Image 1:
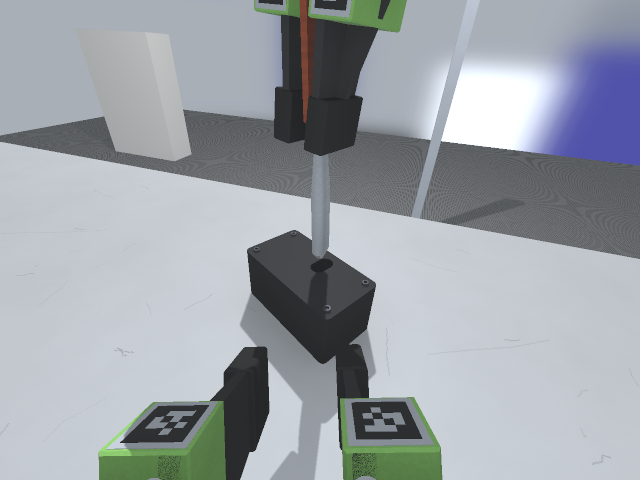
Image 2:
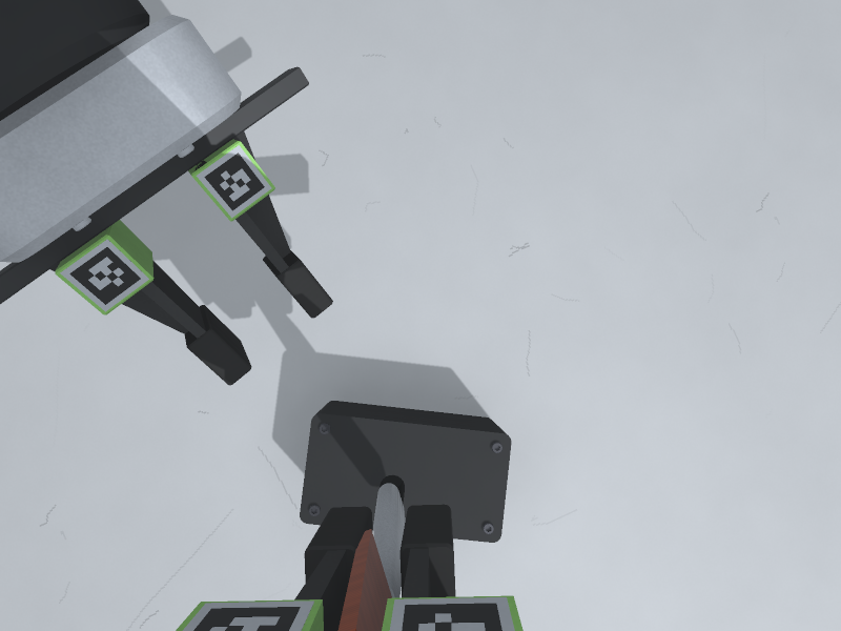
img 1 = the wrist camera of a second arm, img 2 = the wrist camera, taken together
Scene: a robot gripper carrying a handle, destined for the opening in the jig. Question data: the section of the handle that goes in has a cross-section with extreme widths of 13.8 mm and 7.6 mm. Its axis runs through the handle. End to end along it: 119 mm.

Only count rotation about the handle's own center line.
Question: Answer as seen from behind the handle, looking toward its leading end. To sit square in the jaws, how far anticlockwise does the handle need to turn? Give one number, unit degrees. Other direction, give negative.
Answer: -16
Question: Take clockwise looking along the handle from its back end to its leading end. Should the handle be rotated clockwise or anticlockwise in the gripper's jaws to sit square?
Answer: Clockwise
